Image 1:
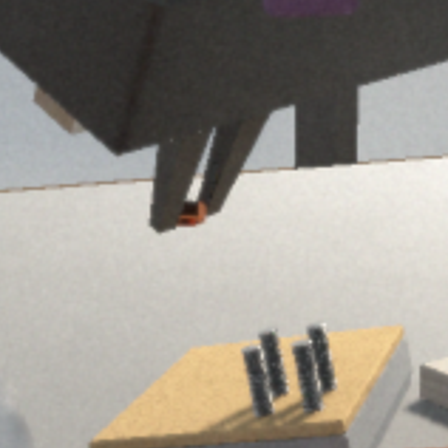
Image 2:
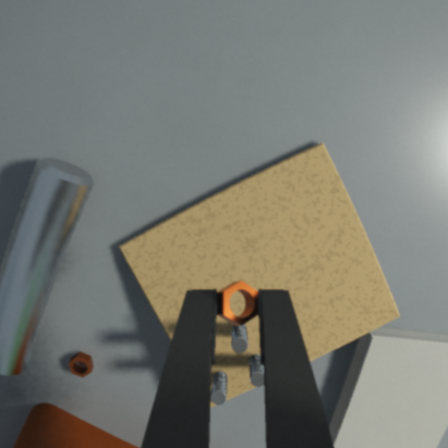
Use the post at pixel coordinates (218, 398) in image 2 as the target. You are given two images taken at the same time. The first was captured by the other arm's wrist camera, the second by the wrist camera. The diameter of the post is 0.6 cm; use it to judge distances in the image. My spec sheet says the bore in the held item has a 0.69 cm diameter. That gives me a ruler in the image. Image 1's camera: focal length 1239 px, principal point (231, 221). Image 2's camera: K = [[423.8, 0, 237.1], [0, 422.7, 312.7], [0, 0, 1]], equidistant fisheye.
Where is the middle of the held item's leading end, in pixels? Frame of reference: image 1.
(187, 222)
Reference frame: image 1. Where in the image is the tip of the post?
(300, 342)
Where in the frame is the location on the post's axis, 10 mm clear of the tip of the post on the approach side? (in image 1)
(293, 307)
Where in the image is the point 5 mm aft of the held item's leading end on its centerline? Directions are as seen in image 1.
(187, 205)
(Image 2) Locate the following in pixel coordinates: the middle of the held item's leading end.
(233, 303)
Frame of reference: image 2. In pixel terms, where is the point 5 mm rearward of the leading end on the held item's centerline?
(241, 303)
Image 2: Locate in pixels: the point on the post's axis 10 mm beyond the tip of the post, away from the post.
(217, 410)
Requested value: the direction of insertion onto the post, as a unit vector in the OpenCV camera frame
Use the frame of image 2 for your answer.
[0.00, -0.24, 0.97]
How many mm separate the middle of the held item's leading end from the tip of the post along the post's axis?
33.3 mm
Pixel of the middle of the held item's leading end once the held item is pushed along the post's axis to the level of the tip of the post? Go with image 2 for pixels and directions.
(234, 281)
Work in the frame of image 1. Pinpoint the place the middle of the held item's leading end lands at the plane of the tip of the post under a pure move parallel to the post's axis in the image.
(210, 329)
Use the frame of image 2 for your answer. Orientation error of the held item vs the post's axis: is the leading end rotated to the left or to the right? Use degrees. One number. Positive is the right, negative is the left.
-24
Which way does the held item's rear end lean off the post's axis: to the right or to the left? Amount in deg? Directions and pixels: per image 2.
right, 24°
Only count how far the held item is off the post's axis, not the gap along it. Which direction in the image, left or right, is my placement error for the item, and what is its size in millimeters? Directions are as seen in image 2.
Right, 2.0 mm
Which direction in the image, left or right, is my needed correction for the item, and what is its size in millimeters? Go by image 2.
Left, 2.0 mm
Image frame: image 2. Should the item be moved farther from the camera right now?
Yes
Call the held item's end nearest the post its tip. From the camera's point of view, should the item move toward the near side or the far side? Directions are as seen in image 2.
Toward the far side.
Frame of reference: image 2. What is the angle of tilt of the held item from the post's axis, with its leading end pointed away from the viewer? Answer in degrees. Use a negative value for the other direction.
+16
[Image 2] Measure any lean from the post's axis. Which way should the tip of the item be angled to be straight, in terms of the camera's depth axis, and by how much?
Toward the camera, 16°
